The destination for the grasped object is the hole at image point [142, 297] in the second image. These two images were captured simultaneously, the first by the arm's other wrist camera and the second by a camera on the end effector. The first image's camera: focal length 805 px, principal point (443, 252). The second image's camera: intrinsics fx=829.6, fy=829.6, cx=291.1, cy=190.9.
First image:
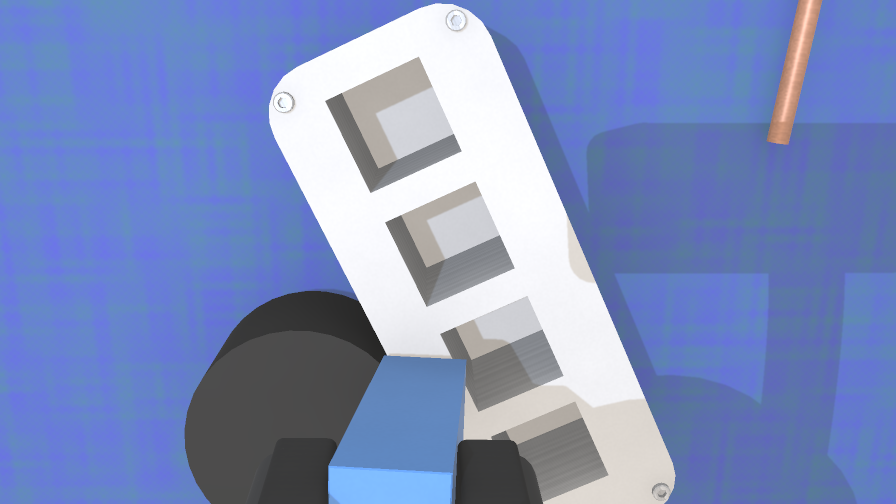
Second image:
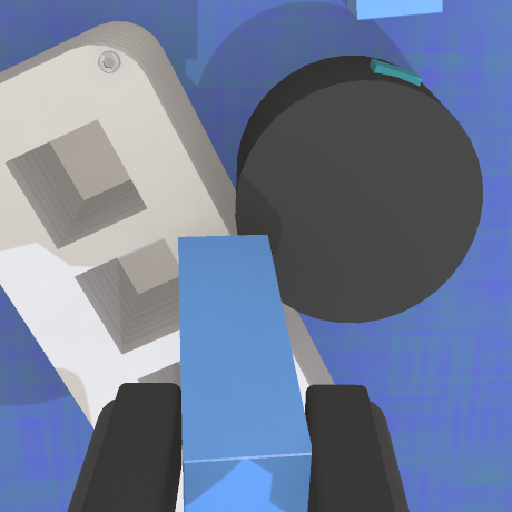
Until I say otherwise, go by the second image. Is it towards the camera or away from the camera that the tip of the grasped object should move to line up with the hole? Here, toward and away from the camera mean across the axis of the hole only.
away

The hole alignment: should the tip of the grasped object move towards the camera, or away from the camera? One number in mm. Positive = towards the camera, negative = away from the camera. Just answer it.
-11.7

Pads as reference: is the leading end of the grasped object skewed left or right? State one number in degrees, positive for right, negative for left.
-5.8

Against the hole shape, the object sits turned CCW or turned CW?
CW

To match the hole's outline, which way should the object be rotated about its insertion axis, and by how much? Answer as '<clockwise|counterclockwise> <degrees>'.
counterclockwise 26.4

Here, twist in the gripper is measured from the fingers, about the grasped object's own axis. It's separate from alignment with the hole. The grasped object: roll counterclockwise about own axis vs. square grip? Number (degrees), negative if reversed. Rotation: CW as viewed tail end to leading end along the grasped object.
-0.5

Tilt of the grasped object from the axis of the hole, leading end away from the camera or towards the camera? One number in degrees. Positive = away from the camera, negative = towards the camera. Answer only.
-7.0

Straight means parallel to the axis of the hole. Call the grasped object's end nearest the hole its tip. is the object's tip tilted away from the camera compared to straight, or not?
no

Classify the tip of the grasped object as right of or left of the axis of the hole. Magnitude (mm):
right, 16.9 mm
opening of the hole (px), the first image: (502, 355)
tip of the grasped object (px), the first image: (423, 397)
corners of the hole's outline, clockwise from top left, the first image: (440, 333), (527, 295), (563, 375), (478, 411)
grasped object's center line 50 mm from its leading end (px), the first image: (399, 488)
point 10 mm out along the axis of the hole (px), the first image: (506, 372)
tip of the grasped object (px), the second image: (222, 272)
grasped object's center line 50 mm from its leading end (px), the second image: (239, 434)
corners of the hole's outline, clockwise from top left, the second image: (74, 276), (163, 236), (208, 317), (122, 354)
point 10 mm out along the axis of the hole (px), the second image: (136, 318)
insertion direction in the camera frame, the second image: [-0.05, -0.34, 0.94]
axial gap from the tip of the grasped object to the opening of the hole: 5.2 mm
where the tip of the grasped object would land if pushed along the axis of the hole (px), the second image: (223, 262)
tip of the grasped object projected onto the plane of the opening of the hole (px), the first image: (423, 387)
